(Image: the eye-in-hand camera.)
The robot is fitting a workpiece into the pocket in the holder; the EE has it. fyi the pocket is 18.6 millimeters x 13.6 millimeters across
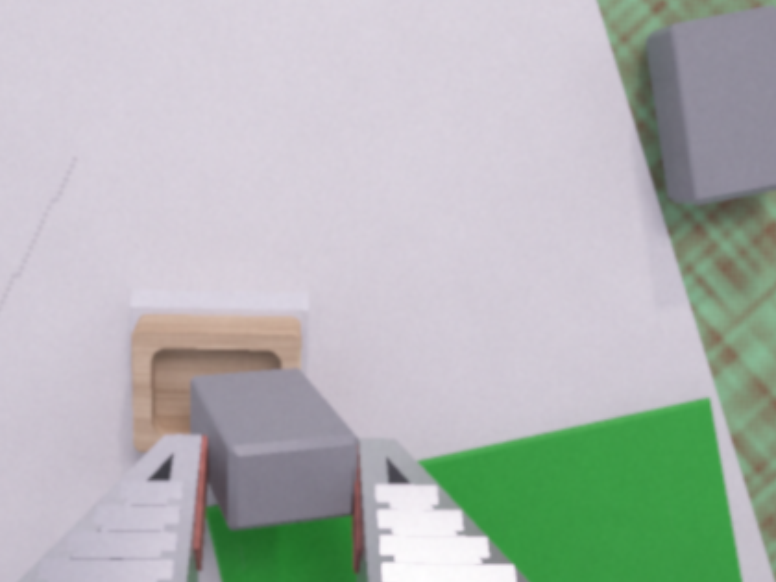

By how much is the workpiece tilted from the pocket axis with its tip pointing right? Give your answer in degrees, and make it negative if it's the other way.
-15.5

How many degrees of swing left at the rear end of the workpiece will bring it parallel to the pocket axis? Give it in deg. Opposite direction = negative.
15.5

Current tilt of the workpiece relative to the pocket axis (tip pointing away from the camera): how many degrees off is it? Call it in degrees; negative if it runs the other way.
2.8

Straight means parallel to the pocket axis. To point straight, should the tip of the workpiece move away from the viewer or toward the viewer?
toward

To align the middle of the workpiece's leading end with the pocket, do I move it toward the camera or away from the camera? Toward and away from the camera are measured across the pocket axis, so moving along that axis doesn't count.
away

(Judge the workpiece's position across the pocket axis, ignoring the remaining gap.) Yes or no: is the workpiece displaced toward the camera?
Yes

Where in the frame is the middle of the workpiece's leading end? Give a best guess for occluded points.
(245, 406)

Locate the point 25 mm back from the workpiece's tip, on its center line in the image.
(295, 484)

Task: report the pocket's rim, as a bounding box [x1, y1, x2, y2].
[150, 347, 282, 438]

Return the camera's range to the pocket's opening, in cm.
15.0 cm

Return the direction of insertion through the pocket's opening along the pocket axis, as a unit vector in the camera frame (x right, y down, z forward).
[-0.01, -0.28, 0.96]

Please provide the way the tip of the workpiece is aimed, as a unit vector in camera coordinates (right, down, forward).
[-0.28, -0.26, 0.92]

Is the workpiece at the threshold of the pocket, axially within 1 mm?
no

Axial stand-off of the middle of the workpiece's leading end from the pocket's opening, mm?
5.7 mm

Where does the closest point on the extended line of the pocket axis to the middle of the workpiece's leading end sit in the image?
(213, 409)

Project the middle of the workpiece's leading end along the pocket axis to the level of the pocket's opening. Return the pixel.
(246, 390)
